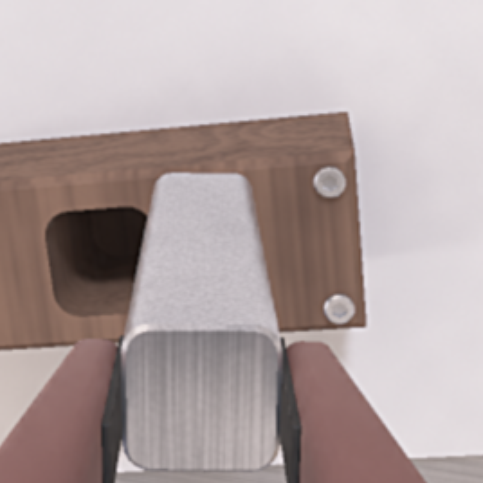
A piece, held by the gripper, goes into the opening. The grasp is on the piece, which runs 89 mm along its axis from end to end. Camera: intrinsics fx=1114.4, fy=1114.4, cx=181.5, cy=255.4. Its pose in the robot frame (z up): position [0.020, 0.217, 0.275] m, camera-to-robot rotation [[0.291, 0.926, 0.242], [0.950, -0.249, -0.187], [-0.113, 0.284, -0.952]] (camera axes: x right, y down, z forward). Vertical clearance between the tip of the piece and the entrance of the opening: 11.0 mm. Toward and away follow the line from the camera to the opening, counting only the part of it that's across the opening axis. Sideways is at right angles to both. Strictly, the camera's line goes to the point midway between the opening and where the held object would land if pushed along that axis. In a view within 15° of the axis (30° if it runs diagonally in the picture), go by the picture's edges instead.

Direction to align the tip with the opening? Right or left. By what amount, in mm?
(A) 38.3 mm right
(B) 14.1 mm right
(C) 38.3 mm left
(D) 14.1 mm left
D
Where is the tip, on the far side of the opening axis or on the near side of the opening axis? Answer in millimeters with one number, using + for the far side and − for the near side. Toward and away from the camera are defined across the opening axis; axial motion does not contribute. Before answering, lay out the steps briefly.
Tip at (202,220), opening at (103,262)
Gap along the axis ≈ 11.0 mm
Pushed straight in, it lands at (207,207)
Its miss has a component of 96.9 px to the near side
Scale that way ≈ 4.59 px/mm
Offset = 96.9 / 4.59 = 21.1 mm
Answer: -21.1
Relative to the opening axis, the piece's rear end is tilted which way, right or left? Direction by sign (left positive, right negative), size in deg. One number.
-4
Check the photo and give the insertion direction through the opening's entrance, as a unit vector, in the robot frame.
[0.00, 0.00, -1.00]
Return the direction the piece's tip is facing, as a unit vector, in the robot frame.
[-0.01, -0.09, -1.00]
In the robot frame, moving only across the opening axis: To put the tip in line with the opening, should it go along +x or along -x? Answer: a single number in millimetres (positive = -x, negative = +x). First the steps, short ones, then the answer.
Move right ≈ -14.1 mm, along [0.69, 0.73, 0.00]
Move to the far side ≈ 21.1 mm, along [0.73, -0.69, 0.00]
x: -14.1 × 0.69 + 21.1 × 0.73 = 5.7 mm
Answer: -5.7
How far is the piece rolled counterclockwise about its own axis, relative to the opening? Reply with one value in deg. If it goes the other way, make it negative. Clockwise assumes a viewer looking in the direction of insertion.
-6
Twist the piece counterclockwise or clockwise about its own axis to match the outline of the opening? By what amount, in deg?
6° counterclockwise
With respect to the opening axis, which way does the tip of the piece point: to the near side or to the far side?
far side
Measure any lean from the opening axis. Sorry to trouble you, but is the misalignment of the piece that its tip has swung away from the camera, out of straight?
Yes
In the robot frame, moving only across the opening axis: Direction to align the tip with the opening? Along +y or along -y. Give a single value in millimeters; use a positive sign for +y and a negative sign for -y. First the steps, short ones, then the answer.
Move right ≈ -14.1 mm, along [0.69, 0.73, 0.00]
Move to the far side ≈ 21.1 mm, along [0.73, -0.69, 0.00]
y: -14.1 × 0.73 + 21.1 × -0.69 = -24.9 mm
Answer: -24.9
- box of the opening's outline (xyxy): [41, 203, 164, 318]
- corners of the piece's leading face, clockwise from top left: (156,175), (249,176), (247,264), (157,264)
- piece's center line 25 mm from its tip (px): (202,255)
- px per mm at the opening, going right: 4.8
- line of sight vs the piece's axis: 14°
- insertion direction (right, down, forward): [0.11, -0.28, 0.95]
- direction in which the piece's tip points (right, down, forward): [0.02, -0.27, 0.96]
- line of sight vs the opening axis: 20°
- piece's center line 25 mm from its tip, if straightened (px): (189,257)
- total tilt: 5°
